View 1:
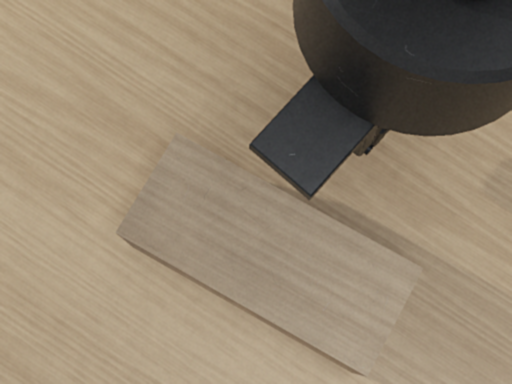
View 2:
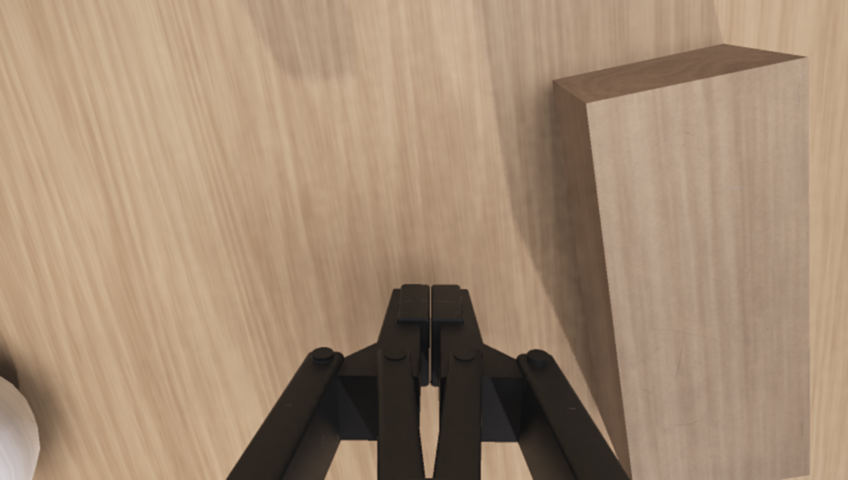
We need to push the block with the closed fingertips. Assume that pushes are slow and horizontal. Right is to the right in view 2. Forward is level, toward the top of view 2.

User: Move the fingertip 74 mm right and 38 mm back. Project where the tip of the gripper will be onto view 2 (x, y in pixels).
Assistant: [687, 436]

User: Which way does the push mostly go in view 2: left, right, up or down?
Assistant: right

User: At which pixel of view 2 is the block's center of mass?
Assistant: [679, 274]

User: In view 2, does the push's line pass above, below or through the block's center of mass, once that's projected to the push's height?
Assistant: Below it

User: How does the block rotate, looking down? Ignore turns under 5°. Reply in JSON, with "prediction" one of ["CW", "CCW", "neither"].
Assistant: {"prediction": "CCW"}
